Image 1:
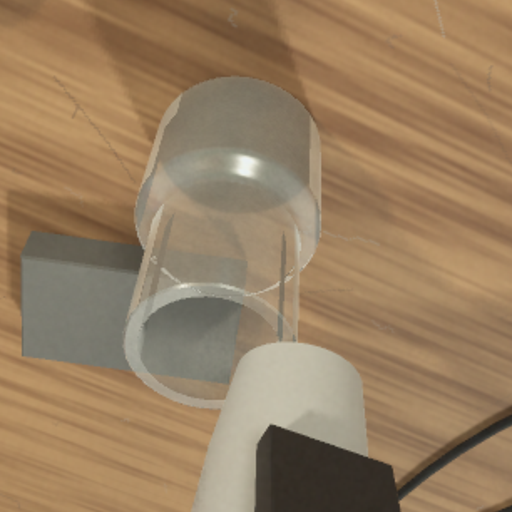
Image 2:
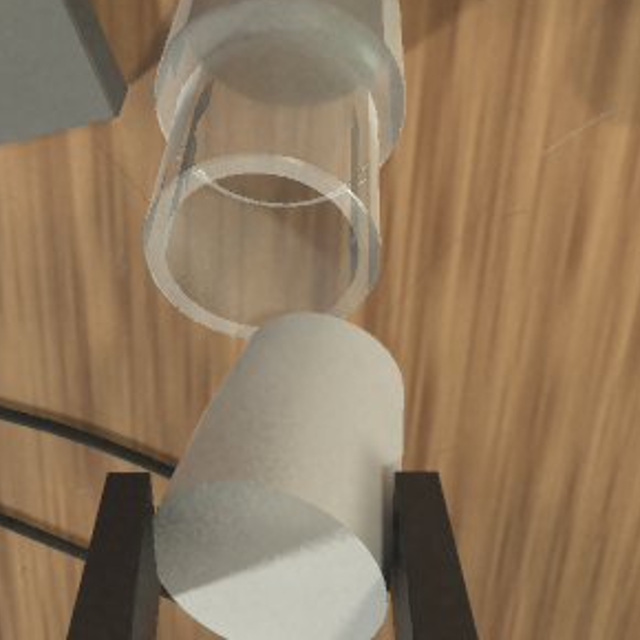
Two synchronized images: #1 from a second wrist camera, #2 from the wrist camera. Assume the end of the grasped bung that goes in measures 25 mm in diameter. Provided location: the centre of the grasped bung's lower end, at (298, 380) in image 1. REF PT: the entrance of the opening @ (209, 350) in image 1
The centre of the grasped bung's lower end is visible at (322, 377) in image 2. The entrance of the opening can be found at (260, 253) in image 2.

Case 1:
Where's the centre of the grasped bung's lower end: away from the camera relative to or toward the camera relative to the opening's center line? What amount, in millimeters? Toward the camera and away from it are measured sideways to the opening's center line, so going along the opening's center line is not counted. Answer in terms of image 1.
Toward, 2.9 mm

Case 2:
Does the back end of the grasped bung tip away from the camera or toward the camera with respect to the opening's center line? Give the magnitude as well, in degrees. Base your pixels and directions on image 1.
Away, 10 degrees

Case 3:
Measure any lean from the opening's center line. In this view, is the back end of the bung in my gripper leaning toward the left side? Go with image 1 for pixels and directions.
Yes

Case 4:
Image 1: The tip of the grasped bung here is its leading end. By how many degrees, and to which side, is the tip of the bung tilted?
5° to the right
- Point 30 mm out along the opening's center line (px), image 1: (186, 506)
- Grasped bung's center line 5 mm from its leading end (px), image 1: (295, 407)
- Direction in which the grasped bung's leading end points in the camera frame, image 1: [0.15, -0.62, 0.77]
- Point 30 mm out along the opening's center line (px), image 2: (237, 442)
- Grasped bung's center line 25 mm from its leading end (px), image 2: (272, 544)
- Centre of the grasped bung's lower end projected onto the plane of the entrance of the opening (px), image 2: (323, 335)
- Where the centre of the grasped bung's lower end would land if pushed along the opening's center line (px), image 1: (299, 346)
